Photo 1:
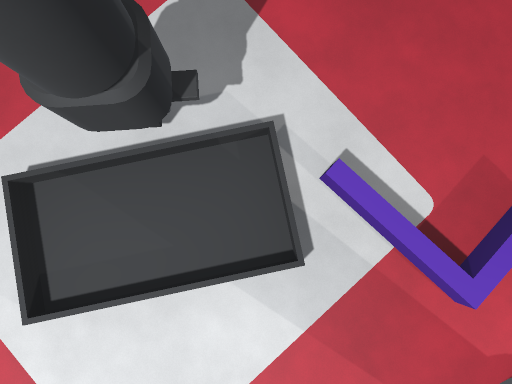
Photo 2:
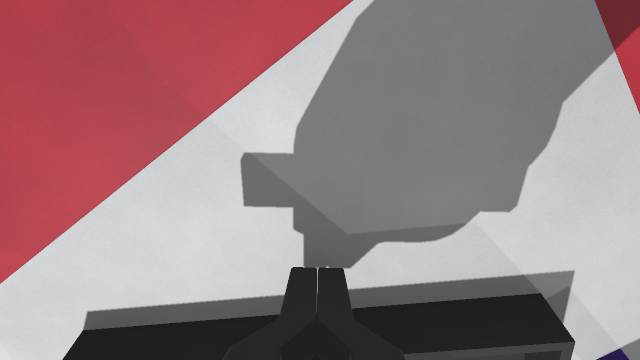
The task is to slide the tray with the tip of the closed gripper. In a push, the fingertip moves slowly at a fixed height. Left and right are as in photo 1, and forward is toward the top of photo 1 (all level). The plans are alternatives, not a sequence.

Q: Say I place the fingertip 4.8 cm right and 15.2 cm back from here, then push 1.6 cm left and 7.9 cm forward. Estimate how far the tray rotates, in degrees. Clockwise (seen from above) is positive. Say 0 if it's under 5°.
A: -19

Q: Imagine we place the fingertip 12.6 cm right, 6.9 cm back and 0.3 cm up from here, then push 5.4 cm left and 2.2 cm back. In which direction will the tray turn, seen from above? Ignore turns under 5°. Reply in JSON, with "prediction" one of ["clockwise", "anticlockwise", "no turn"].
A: {"prediction": "clockwise"}

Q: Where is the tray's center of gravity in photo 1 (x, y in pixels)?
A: (157, 220)

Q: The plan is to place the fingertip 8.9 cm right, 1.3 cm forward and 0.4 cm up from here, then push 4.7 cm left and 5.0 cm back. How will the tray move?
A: It slides, and turns clockwise by about 10° (seen from above).

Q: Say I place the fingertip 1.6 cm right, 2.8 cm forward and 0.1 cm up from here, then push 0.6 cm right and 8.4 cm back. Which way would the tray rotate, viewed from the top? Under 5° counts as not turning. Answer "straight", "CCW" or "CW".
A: CW
